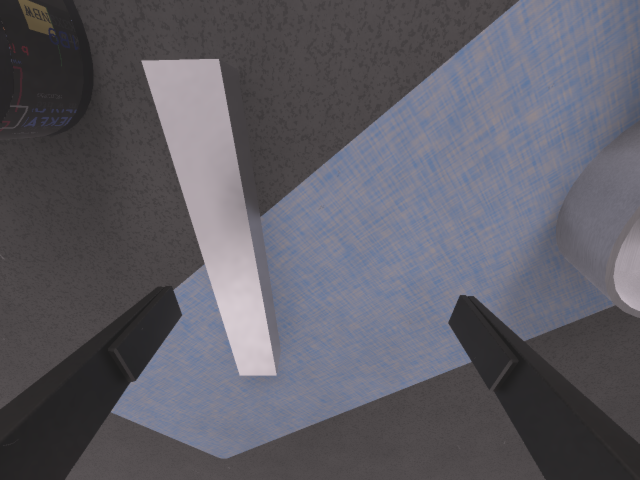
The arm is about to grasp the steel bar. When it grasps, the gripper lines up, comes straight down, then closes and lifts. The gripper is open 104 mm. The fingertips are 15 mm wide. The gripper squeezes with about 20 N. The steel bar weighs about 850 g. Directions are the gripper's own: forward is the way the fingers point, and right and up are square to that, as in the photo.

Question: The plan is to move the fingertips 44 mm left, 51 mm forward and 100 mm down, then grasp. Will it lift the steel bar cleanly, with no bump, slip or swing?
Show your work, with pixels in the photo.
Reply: Open fingertips: (192, 348) and (325, 351)
Their height above the table: 7 mm
Way in: clear.
The fingers overlap it by 13 mm from their tips.
Width at the pads: 28 mm
Once gripped, the pads press on it head-on.
Weight: about 850 g
Center of mass: (239, 263), 84 mm horizontally from the middle of where it's gripped
That's more twist than the pads can resist.
Answer: No.
